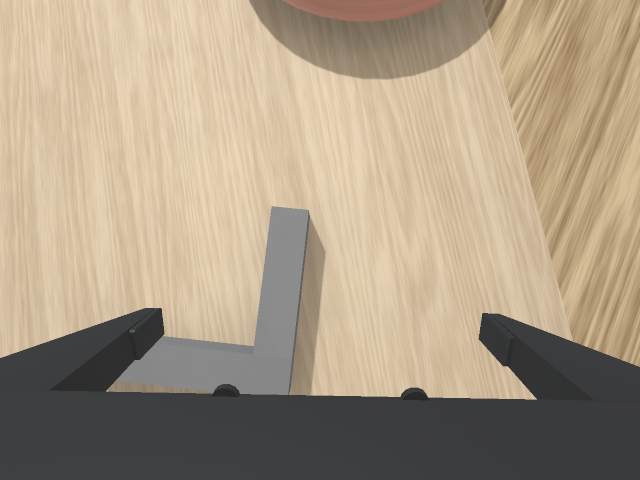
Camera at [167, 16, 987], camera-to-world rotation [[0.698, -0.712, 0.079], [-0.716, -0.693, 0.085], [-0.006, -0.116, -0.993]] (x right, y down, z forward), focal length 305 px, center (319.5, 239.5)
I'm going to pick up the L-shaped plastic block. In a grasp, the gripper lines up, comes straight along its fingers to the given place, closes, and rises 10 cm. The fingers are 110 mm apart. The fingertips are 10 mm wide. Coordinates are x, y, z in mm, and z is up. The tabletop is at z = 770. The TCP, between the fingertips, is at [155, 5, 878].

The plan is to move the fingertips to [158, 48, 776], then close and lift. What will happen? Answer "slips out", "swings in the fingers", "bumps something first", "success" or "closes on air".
success

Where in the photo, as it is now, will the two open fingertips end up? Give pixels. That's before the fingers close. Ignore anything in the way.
[201, 251] and [359, 254]

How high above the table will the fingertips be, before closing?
6 mm

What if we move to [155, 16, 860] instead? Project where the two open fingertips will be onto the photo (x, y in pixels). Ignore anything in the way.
[168, 294] and [436, 299]

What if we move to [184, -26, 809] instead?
[299, 304] and [492, 307]

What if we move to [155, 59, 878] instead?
[64, 215] and [367, 219]

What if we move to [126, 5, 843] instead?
[157, 354] and [399, 358]
